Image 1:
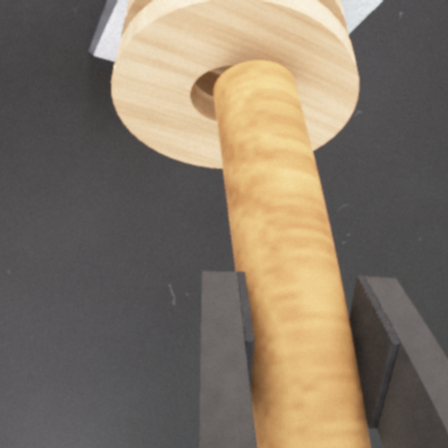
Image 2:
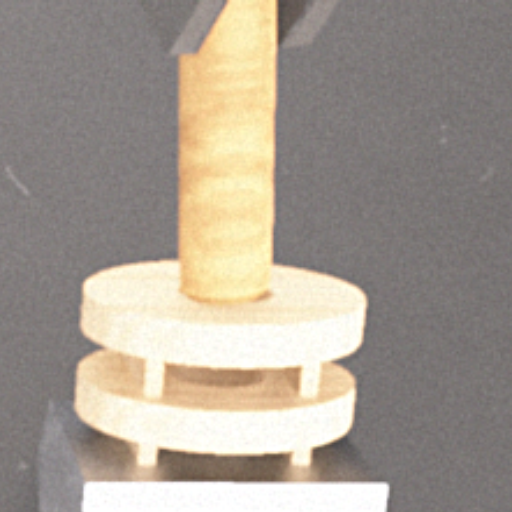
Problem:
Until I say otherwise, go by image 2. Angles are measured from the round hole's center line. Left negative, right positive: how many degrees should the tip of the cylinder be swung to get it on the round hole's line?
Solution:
-4.6°
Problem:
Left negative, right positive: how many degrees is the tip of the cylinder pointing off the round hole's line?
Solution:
4.6°
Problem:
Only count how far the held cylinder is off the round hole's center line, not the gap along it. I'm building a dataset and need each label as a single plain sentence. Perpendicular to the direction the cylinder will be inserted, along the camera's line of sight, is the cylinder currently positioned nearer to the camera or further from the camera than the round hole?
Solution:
It is positioned nearer to the camera.
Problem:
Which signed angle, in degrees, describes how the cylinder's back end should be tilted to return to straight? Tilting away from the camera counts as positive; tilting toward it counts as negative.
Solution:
+3.9°
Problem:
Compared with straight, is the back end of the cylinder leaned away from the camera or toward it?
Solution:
Toward the camera
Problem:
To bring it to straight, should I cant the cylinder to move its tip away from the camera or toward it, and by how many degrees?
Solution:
Tip toward the camera, 3.9°
